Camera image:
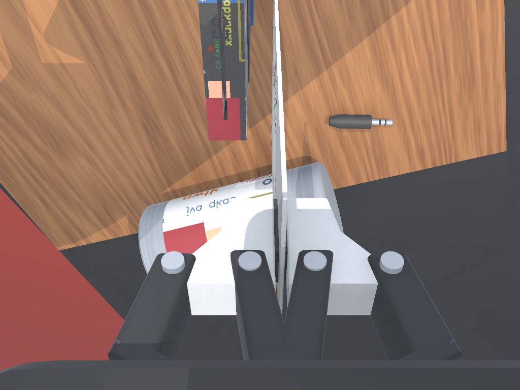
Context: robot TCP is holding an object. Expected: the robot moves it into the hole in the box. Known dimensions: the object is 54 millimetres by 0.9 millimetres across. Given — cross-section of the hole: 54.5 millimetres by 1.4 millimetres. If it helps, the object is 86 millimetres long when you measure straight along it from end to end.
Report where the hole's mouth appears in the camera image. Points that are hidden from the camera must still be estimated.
(222, 48)
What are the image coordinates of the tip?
(273, 68)
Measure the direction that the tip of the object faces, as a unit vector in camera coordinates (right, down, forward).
[0.00, -0.70, 0.72]
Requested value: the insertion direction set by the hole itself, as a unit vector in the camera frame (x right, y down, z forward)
[0.00, -0.69, 0.72]
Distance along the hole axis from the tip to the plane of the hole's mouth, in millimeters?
1.3 mm
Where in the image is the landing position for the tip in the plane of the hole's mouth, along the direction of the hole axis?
(273, 65)
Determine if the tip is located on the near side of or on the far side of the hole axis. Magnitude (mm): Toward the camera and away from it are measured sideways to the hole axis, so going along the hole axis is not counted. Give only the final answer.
5.6 mm to the far side
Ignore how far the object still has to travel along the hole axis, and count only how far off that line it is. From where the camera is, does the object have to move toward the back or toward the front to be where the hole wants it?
front
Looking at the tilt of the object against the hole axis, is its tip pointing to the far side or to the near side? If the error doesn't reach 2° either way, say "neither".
neither
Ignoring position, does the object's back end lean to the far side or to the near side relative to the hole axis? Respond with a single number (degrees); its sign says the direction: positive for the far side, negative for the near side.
0
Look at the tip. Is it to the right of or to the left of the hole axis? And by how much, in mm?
16.4 mm right
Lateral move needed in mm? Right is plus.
-16.4 mm
